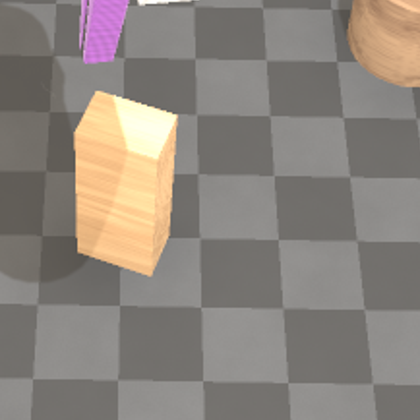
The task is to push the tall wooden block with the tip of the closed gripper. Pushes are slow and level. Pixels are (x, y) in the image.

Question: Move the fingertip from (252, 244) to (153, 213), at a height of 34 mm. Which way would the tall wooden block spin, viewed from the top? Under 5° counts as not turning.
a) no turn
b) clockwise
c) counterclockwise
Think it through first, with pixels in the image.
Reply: In the image, it goes mostly left.
The center of mass is at (124, 187). Projected to the push's height, it's at (124, 203).
The push's line passes through the center of mass.
Pushing left, through the center of mass, slides it with almost no turn.
Answer: a
